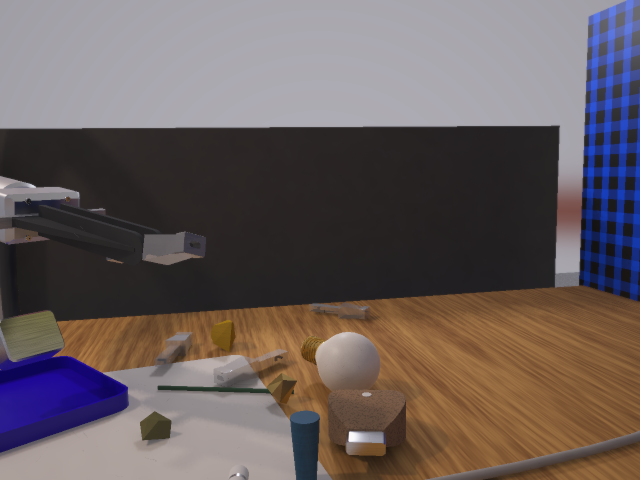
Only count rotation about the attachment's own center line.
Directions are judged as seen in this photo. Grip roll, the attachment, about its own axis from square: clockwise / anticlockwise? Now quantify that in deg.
18° clockwise

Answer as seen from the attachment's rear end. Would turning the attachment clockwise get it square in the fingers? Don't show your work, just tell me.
Yes

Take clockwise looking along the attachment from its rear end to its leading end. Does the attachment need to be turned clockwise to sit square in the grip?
Yes

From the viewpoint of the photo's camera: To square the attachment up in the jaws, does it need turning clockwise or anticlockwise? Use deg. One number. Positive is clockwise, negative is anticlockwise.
-18

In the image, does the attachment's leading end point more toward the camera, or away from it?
Toward
